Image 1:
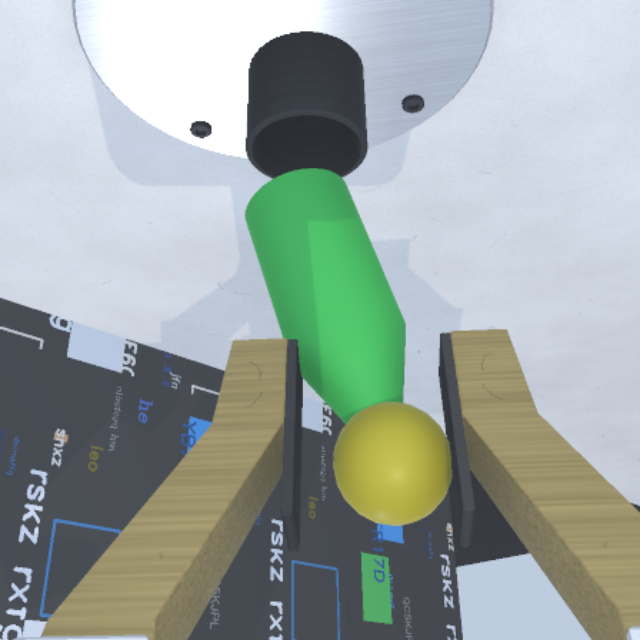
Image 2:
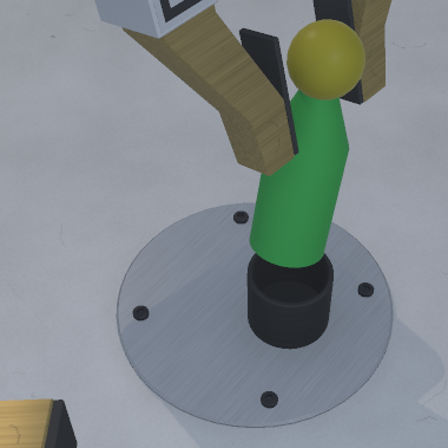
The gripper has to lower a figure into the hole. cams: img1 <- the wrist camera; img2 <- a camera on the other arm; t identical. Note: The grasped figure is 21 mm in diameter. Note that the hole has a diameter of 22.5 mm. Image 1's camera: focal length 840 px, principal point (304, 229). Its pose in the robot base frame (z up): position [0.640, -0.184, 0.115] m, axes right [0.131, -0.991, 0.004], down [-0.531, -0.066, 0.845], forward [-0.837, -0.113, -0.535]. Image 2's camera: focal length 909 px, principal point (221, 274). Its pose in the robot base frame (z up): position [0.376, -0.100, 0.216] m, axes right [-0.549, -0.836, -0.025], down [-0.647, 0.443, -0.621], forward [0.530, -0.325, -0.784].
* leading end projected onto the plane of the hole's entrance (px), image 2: (285, 275)
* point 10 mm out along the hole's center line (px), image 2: (291, 249)
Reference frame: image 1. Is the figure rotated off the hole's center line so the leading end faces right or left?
left
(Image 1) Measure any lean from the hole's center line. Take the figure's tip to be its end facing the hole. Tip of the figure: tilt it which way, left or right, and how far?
16° to the right
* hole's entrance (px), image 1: (306, 150)
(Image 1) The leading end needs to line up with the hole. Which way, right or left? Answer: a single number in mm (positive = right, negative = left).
2
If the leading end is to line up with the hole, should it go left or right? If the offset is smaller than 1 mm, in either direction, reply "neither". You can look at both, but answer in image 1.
right
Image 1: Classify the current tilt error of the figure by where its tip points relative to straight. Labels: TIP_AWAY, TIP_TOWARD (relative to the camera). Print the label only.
TIP_AWAY
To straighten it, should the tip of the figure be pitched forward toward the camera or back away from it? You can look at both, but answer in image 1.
The tip should be pitched forward toward the camera.
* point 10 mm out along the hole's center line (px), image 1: (307, 190)
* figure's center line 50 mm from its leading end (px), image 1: (381, 433)
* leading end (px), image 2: (286, 245)
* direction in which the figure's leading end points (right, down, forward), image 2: [-0.13, 0.79, 0.60]
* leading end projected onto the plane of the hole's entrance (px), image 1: (296, 150)
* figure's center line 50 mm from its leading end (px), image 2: (321, 79)
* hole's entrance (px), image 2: (290, 271)
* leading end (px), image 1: (296, 203)
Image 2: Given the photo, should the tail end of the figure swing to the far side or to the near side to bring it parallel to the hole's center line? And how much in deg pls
near side, 15°
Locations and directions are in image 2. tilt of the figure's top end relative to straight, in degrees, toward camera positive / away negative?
-15°
